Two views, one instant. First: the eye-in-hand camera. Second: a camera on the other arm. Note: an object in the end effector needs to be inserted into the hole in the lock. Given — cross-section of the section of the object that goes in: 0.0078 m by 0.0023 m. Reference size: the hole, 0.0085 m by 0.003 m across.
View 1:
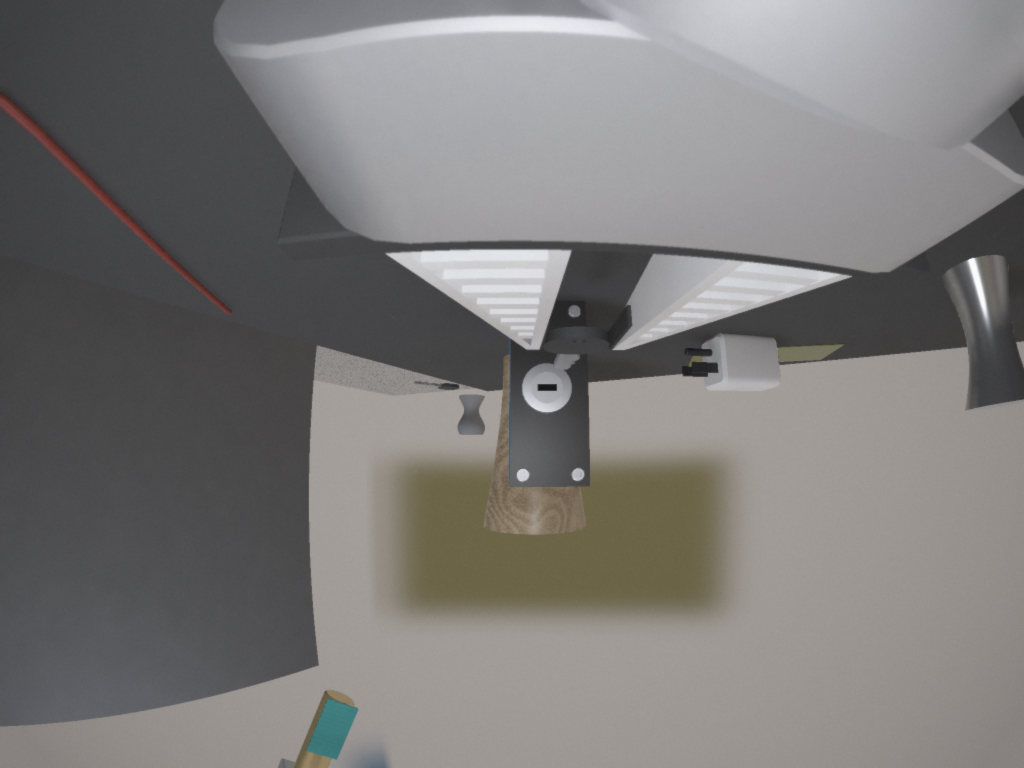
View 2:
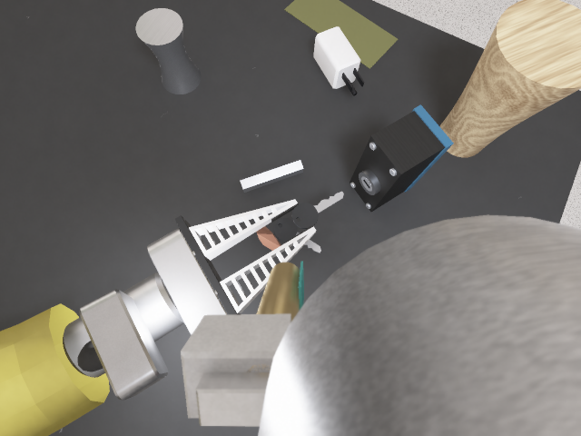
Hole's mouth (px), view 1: (547, 387)
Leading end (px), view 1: (563, 366)
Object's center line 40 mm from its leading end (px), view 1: (577, 338)
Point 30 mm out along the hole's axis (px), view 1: (552, 374)
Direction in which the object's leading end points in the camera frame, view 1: [0.00, 0.18, 0.98]
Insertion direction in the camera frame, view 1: [0.00, 0.18, 0.98]
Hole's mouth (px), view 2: (366, 184)
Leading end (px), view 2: (342, 192)
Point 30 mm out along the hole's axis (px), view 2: (336, 202)
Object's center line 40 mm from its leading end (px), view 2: (302, 217)
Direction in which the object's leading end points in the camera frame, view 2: [0.84, -0.51, 0.17]
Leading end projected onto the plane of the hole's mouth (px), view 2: (361, 181)
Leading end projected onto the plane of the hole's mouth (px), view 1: (558, 376)

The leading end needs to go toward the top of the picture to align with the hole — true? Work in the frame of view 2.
No

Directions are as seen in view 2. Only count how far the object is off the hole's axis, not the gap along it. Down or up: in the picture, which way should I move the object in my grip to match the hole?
down

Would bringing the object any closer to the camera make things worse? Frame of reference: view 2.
No

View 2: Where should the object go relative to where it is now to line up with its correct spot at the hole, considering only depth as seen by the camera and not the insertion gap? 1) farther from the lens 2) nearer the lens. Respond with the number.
2
